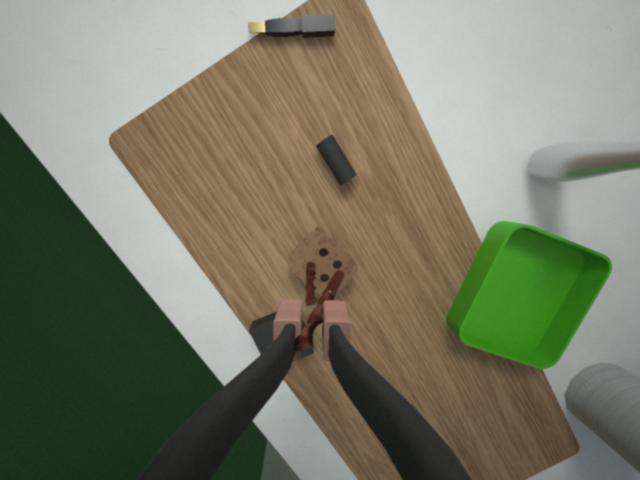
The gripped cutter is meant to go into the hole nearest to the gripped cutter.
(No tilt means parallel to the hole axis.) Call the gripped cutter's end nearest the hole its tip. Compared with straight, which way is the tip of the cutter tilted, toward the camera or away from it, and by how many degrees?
Away from the camera, 6°
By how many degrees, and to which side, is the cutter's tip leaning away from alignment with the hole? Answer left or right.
15 degrees, right
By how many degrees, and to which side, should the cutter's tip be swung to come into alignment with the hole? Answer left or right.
15 degrees, left
